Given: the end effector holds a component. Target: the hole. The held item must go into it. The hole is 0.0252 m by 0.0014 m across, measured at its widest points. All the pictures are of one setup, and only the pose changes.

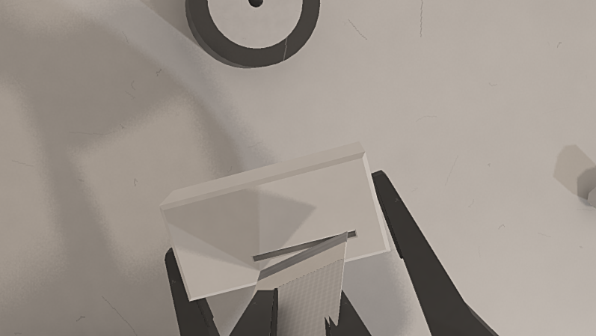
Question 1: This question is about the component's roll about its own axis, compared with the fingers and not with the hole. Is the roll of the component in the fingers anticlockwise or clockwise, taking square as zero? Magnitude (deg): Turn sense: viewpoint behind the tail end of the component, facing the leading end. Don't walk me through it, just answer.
Anticlockwise, 33 degrees
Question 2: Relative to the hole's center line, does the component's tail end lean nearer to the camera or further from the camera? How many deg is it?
Further, 16 degrees
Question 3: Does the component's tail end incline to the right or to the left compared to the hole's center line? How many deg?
Left, 7 degrees
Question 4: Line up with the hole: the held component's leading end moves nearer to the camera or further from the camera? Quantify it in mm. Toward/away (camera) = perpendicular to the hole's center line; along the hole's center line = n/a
0 mm

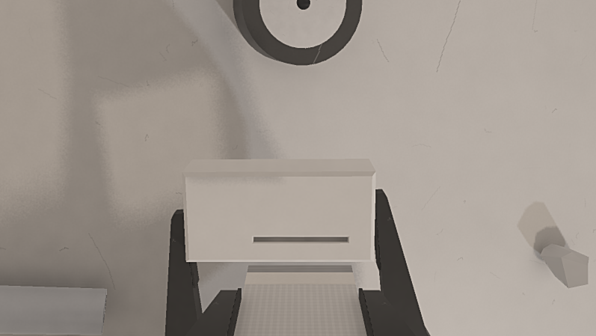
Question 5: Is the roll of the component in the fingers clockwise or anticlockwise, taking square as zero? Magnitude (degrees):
0 degrees
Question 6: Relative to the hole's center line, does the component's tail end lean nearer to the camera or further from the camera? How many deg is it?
0 degrees
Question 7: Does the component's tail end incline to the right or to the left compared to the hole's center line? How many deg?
0 degrees
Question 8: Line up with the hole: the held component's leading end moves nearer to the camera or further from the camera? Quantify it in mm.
0 mm

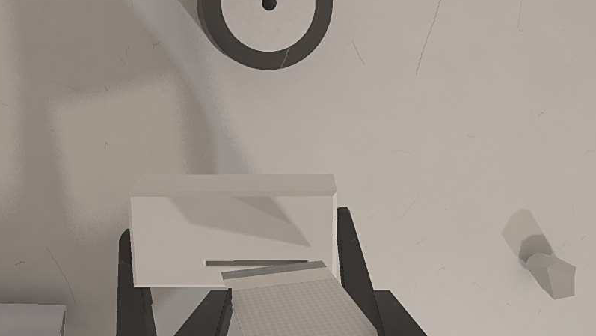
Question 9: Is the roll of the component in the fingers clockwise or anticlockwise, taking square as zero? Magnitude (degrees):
0 degrees
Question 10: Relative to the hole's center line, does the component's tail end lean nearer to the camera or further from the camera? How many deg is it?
Nearer, 3 degrees
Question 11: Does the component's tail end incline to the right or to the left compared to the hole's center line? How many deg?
Right, 15 degrees
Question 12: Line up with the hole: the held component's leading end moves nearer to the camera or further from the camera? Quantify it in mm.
Further, 3 mm
